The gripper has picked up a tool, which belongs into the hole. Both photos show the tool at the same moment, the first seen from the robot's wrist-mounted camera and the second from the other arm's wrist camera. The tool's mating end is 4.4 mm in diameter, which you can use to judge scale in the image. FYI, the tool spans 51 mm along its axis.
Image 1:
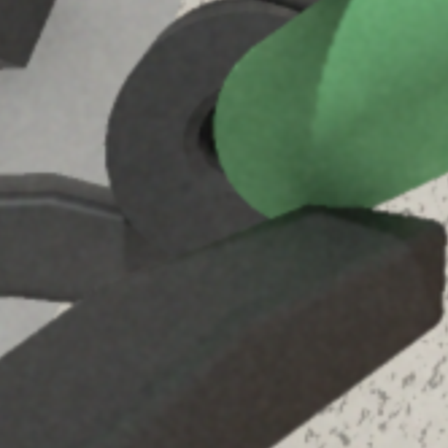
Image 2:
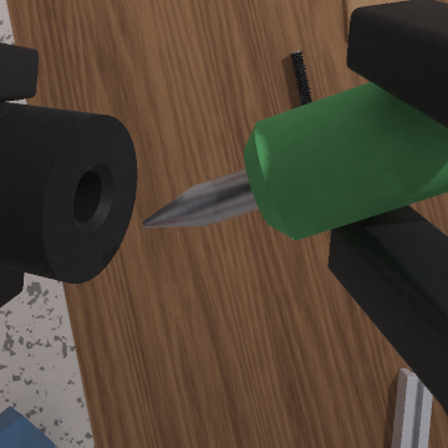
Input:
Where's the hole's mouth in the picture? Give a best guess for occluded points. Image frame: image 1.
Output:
(239, 137)
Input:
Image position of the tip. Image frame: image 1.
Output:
(228, 175)
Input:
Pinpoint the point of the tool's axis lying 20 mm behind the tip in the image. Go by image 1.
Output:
(345, 107)
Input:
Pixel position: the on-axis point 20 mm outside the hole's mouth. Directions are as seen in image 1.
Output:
(237, 179)
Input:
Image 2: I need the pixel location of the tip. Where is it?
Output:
(143, 224)
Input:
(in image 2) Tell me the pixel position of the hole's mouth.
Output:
(94, 197)
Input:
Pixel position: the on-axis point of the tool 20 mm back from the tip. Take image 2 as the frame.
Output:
(321, 164)
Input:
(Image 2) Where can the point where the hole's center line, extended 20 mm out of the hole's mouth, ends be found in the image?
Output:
(264, 229)
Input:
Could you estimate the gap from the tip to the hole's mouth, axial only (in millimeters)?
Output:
6.3 mm
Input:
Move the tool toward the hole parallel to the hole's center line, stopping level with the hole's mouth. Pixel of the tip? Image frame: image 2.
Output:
(93, 214)
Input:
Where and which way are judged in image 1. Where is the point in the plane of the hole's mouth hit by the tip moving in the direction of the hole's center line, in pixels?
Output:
(229, 162)
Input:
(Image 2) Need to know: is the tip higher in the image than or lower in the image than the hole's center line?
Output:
Lower
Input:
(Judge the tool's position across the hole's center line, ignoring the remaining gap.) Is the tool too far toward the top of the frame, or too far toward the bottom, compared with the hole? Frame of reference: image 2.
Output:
Too far toward the bottom
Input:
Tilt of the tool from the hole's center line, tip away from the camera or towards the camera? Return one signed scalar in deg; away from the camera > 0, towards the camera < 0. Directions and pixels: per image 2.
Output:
-5
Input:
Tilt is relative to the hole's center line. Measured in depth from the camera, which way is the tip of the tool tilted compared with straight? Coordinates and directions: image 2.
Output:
Toward the camera
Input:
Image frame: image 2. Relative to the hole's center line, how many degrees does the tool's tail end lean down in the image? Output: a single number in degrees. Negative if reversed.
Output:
-27
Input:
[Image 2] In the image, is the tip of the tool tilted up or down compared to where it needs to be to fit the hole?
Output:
down
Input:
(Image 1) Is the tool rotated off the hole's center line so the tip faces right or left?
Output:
Left
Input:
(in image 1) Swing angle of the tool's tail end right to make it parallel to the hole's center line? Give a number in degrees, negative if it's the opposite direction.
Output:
-19
